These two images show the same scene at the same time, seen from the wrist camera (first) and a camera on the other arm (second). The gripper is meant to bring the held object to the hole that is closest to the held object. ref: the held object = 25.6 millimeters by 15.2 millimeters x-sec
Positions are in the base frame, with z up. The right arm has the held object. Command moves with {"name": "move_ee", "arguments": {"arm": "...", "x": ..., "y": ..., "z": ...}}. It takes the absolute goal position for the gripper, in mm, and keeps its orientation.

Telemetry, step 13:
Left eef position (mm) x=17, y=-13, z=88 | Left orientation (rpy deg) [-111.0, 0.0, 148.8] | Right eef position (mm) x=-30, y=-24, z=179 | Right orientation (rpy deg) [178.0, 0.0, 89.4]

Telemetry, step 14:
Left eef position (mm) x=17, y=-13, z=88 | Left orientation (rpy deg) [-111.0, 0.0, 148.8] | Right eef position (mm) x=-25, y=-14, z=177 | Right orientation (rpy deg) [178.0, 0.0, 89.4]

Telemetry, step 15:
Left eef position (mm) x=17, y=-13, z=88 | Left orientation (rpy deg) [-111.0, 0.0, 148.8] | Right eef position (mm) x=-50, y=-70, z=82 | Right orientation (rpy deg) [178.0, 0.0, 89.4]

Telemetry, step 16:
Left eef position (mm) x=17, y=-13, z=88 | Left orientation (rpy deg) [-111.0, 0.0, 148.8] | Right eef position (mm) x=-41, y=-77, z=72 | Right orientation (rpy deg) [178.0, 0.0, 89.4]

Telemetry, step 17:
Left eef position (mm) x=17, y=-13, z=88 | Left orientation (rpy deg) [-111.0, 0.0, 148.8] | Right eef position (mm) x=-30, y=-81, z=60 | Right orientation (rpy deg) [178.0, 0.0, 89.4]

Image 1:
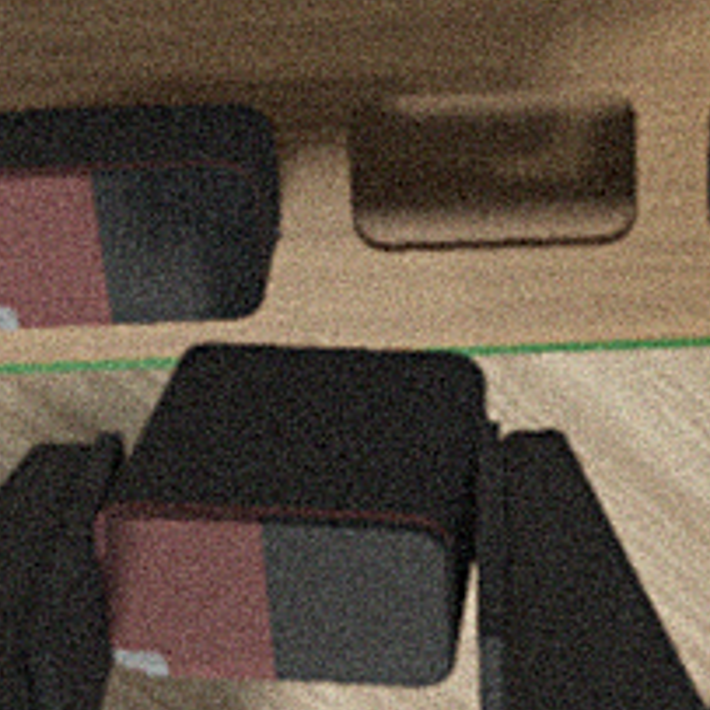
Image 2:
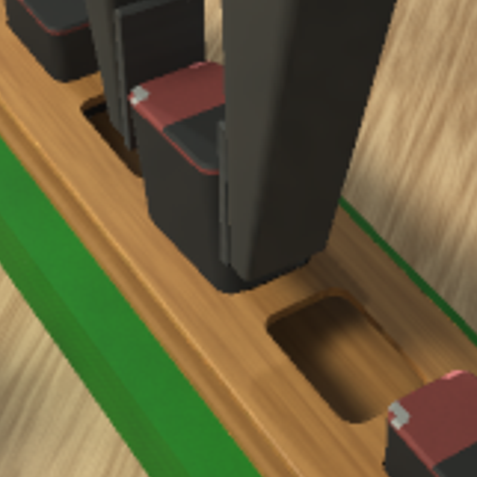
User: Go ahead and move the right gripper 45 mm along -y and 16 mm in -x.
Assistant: {"name": "move_ee", "arguments": {"arm": "right", "x": -46, "y": -126, "z": 60}}
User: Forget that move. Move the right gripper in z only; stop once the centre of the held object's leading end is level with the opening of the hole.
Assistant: {"name": "move_ee", "arguments": {"arm": "right", "x": -30, "y": -81, "z": 40}}
